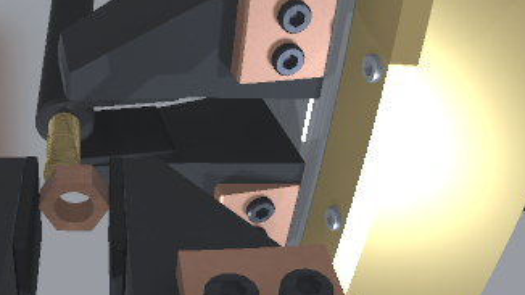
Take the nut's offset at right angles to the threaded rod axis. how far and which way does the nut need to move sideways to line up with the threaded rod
2.3 mm left
